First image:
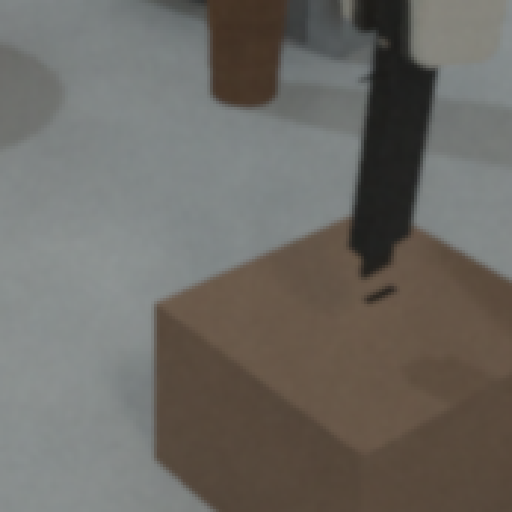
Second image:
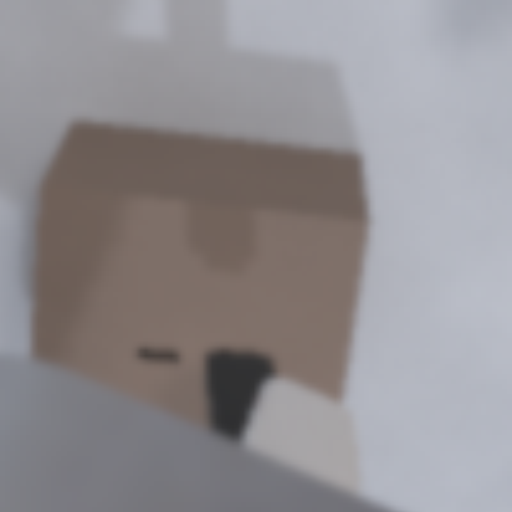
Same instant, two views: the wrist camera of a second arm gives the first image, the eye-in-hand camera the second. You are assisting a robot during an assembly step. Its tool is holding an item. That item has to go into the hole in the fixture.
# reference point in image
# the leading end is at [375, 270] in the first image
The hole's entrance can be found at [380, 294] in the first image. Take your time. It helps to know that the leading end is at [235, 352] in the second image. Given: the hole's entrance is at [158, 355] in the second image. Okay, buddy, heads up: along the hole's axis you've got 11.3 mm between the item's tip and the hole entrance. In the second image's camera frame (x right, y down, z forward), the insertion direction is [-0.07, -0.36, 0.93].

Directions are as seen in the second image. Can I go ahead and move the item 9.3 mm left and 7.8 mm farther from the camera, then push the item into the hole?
Not yet. Tilt the item's tail end 5° left and 8° farther from the camera, pivoting on its leading end. Then make that move, and slide it straight in.
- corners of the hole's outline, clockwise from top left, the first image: [362, 298], [390, 284], [398, 289], [369, 303]
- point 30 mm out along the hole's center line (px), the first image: [399, 85]
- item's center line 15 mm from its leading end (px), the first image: [389, 172]
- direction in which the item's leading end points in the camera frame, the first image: [-0.02, 0.78, 0.62]
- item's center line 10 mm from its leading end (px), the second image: [241, 383]
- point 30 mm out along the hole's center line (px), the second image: [131, 486]
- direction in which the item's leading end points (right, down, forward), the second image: [-0.18, -0.24, 0.95]
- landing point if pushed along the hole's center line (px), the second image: [240, 311]
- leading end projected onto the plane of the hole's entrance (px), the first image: [368, 348]

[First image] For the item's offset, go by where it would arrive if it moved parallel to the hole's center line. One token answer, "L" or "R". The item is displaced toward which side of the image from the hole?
L
